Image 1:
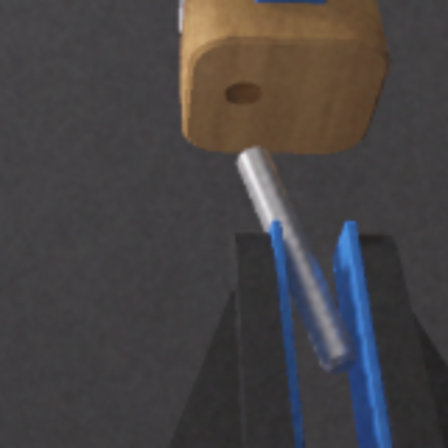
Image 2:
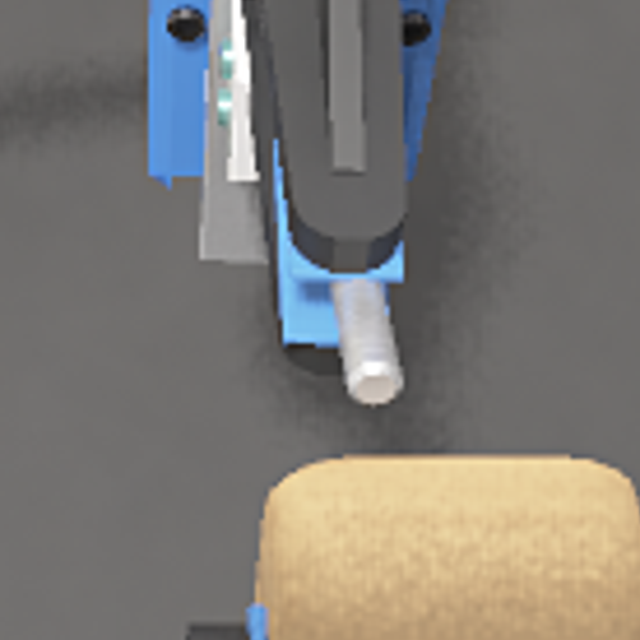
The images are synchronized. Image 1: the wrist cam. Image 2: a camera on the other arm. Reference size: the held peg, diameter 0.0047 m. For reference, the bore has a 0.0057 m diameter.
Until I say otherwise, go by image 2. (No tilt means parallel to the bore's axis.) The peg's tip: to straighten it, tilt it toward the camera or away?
Away, by 16°.

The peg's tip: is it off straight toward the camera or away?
Toward, by 16°.

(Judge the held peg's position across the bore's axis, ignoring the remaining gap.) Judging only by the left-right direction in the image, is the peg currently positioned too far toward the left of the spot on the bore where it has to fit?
Yes

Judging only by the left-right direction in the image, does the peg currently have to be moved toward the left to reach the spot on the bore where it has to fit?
No
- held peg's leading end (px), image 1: (250, 154)
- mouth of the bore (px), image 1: (243, 94)
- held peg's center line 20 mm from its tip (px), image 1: (306, 283)
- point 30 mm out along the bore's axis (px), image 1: (259, 280)
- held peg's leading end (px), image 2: (375, 389)
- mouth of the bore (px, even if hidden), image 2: (419, 514)
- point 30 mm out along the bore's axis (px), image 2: (381, 233)
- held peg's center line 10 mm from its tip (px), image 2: (362, 321)
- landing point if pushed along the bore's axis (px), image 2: (390, 514)
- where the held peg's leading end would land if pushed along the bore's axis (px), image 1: (244, 84)
